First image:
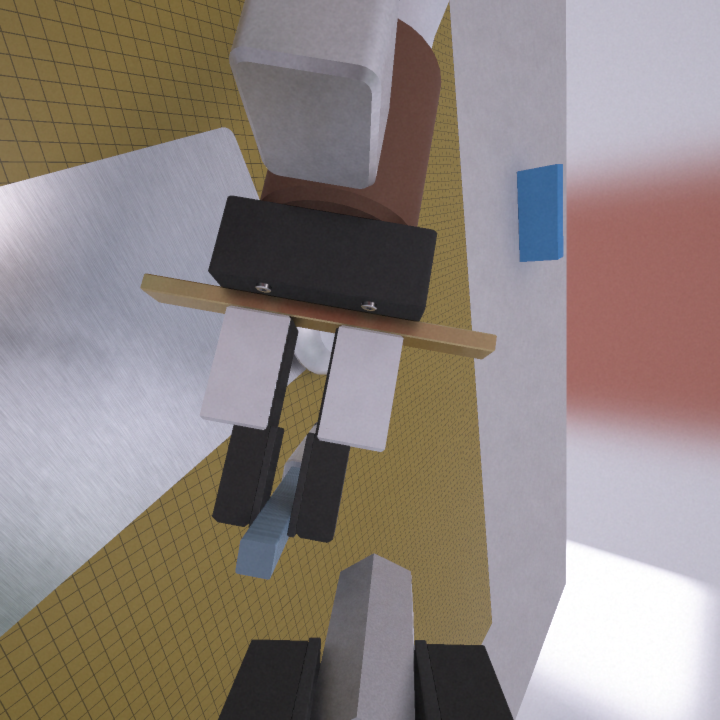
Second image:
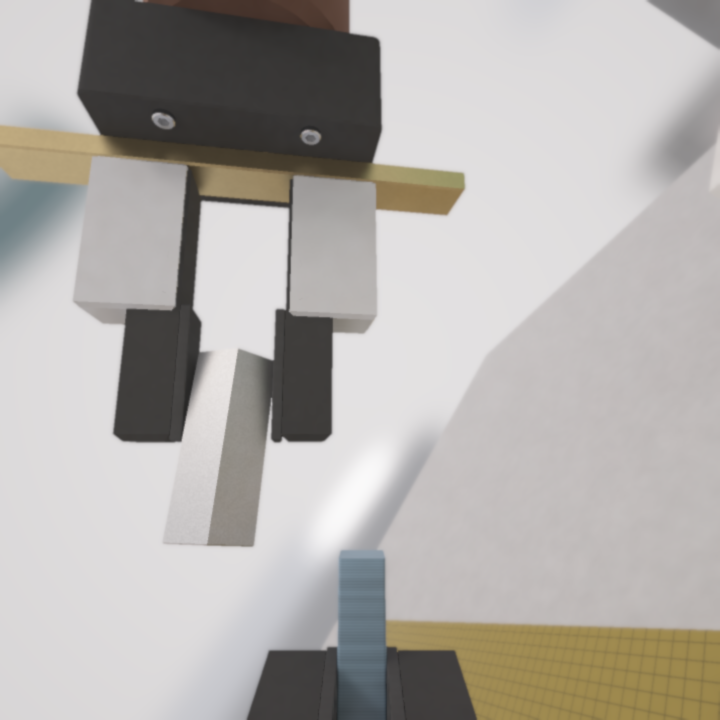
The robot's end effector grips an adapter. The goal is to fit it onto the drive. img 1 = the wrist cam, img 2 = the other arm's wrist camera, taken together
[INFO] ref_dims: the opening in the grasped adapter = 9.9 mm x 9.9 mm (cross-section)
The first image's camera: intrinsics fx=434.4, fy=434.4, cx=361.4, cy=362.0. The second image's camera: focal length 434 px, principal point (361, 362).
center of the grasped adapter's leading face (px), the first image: (376, 588)
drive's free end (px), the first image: (255, 559)
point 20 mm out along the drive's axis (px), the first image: (229, 605)
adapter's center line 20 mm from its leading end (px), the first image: (371, 654)
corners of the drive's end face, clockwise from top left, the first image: (240, 538), (276, 545), (270, 580), (234, 573)
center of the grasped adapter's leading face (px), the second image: (210, 545)
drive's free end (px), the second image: (361, 554)
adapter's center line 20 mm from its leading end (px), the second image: (225, 452)
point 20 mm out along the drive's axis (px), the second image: (361, 457)
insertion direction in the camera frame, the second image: [0.00, 0.97, -0.24]
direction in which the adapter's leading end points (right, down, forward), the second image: [-0.03, 0.92, -0.39]
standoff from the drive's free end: 2 mm
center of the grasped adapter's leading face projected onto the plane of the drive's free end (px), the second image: (210, 553)
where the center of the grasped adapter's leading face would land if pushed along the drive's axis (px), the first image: (376, 585)
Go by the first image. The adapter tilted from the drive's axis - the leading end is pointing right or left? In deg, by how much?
right, 1.2°
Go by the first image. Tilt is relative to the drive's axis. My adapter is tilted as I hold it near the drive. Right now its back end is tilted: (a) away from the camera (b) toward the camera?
a
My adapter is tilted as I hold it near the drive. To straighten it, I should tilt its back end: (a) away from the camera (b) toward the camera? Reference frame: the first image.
b
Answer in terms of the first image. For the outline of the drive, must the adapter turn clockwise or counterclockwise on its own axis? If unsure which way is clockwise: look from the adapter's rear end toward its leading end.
clockwise
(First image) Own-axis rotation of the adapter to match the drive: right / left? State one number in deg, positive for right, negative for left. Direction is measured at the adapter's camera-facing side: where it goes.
13.6
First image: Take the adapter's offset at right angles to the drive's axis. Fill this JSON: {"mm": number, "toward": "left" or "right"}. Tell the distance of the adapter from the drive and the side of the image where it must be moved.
{"mm": 32, "toward": "left"}
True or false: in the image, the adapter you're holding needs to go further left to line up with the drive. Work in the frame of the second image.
False
